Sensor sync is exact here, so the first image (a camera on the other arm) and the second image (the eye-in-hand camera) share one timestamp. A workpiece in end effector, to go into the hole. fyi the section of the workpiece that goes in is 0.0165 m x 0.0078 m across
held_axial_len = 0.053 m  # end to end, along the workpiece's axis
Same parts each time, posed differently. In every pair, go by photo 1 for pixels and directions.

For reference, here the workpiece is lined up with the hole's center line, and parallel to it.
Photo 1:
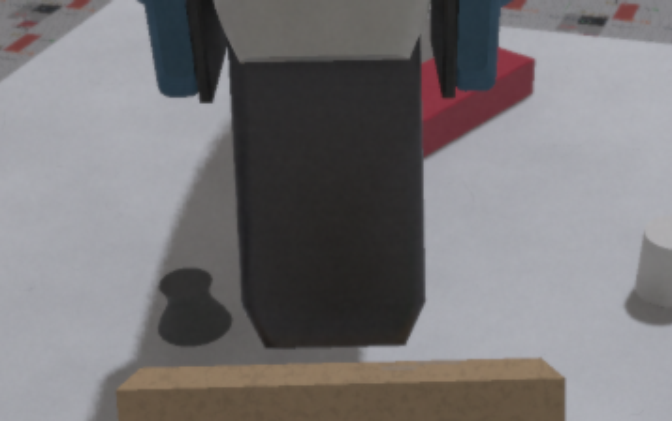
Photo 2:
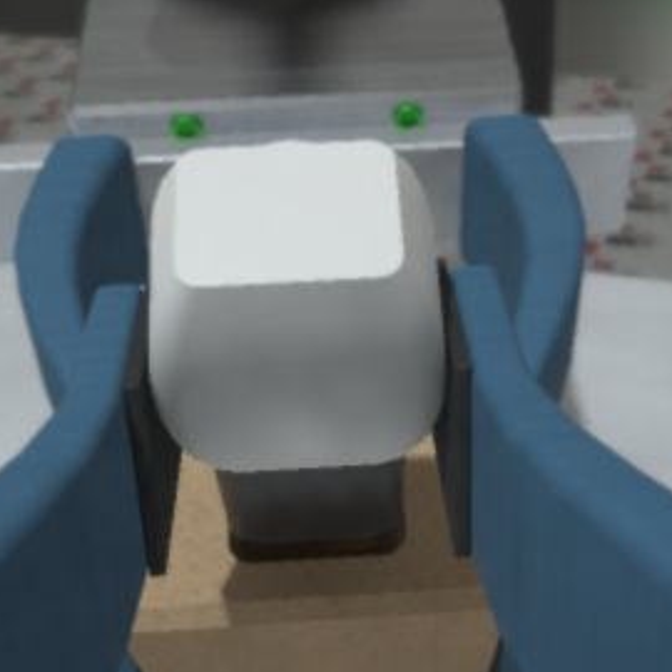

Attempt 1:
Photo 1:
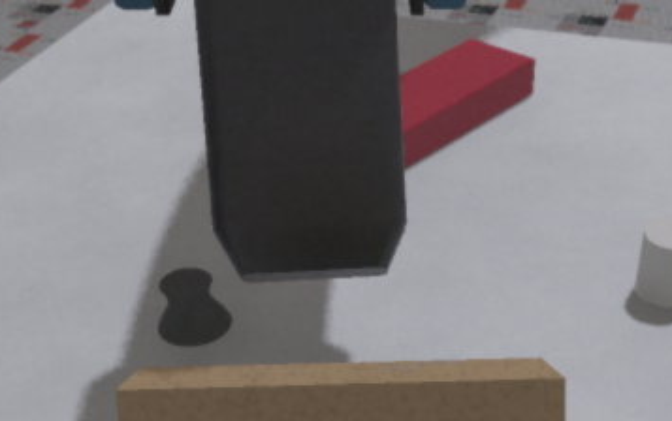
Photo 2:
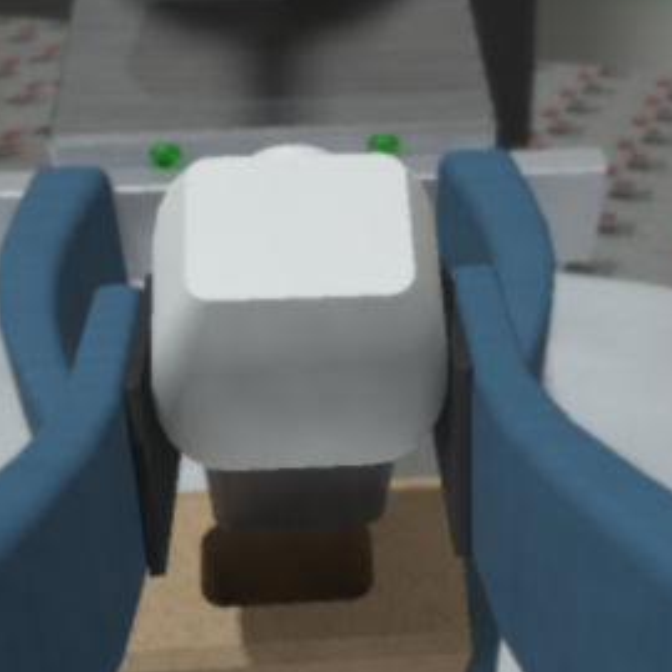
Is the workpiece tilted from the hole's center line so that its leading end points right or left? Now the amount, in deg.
right, 2 degrees

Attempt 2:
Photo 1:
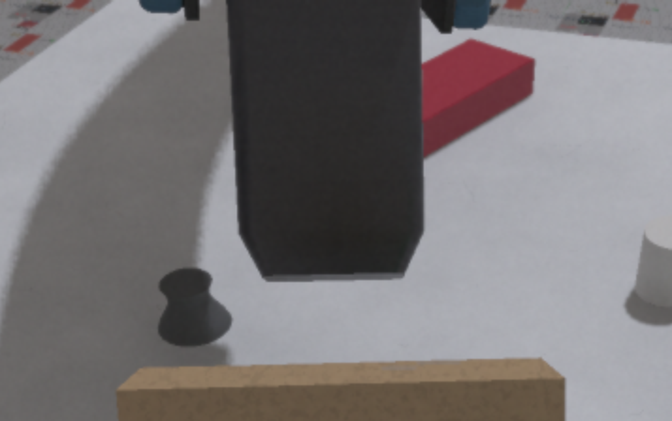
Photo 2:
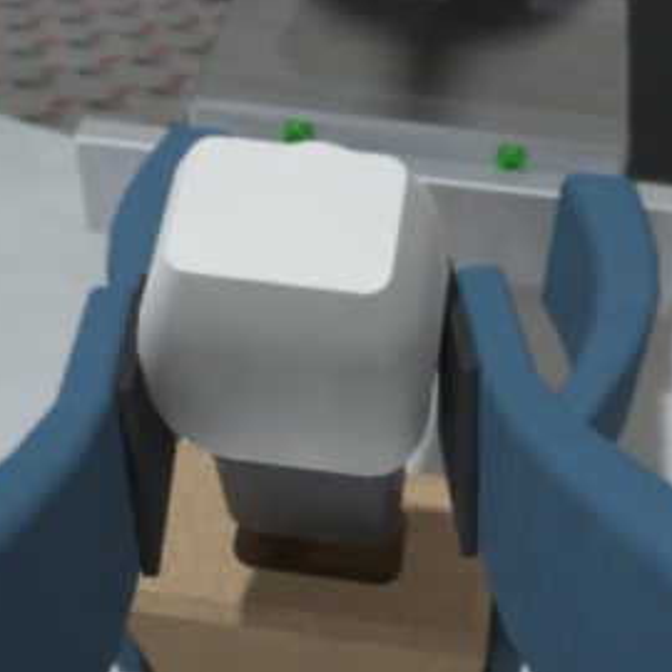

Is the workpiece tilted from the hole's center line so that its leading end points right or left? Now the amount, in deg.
0 degrees
